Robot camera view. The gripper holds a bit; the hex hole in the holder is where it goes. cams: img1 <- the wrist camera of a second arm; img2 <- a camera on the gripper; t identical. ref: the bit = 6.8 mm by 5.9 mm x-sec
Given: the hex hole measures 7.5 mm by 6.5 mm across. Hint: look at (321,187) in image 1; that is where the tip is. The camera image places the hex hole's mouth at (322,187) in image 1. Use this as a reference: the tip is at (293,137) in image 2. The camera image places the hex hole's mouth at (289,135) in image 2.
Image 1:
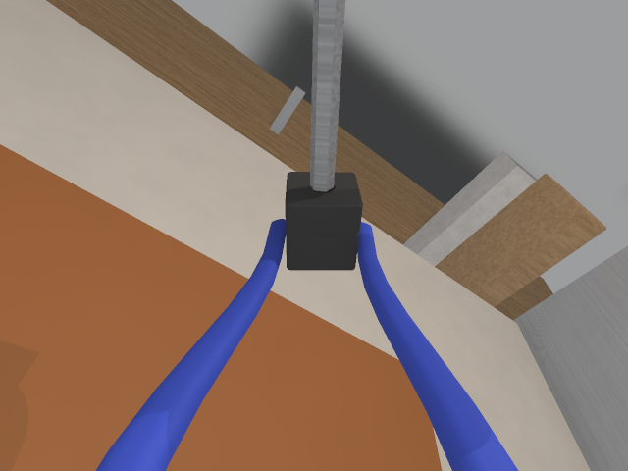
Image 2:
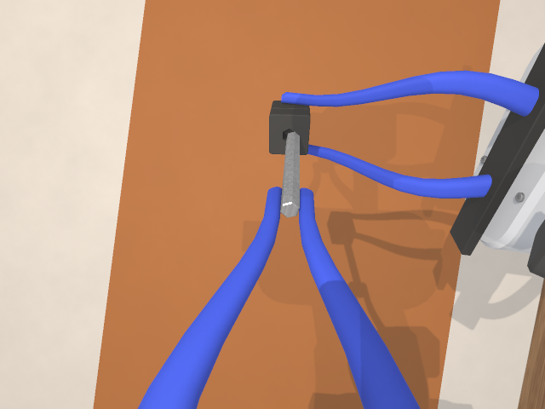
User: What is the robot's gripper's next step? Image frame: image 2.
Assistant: Turn the bit 11.7 deg counterclockwise, as seen from its back end. Shift the bit 2 mm left. Then push it straight in.
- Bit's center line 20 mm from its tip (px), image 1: (324,116)
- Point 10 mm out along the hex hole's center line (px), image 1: (324,154)
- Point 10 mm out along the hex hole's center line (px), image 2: (288,143)
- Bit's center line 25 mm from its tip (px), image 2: (292,160)
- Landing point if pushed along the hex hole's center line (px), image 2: (293,136)
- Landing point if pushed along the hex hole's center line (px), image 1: (321,190)
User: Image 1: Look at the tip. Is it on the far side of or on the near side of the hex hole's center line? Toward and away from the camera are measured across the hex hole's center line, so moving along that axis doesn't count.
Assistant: Near side
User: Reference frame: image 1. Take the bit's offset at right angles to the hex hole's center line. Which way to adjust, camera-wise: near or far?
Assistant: Far.
